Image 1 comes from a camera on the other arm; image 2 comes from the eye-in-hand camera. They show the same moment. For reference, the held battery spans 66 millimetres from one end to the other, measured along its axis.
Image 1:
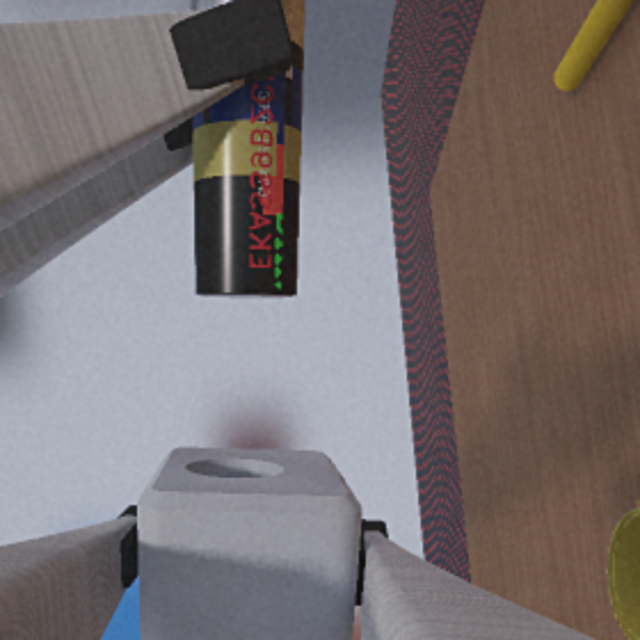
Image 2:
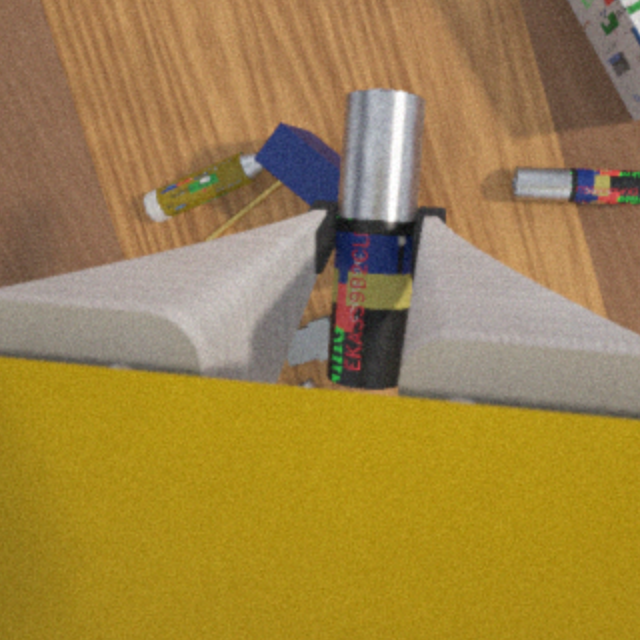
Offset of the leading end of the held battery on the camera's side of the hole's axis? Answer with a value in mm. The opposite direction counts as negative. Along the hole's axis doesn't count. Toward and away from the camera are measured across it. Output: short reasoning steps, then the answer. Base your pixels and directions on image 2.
Image 2: tip at (365, 379), hole at (361, 513)
Image 1: tip at (246, 296), hole at (234, 467)
Let g be the gap along the axis, d the offset away from image 2's camera, and s the offset to the right in image 2
s ≈ -1.0 mm
In image 2 it looks 28.5 mm out along the axis: 0.9 g + 0.44 d = 28.5
In image 1 it looks 1.4 mm across the axis (right is positive): 1.0 d + 0.09 s = 1.4
Solving: g = 30.9 mm, d = 1.5 mm
So: -1.5
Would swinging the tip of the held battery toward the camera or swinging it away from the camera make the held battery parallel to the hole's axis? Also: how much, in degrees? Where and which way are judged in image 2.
Toward, 1°
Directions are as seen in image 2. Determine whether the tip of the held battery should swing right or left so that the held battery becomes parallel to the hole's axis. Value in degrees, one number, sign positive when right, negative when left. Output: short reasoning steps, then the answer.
Tip at (365, 379)
50 mm back along its center line: (380, 163)
If it were straight, that would be at (379, 163)
The difference has a component of 1.1 px right
At about 4.37 px/mm, that's 1.1 / 4.37 = 0.3 mm
Its back end leans asin(0.3 / 50) = 0° that way
So: 0
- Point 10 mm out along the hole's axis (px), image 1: (236, 415)
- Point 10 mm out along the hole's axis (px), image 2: (363, 470)
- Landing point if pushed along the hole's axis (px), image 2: (357, 510)
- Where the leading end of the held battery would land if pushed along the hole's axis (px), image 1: (242, 466)
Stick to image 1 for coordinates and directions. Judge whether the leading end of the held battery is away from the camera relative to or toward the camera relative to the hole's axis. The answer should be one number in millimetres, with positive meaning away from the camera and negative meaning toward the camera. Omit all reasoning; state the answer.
1.1
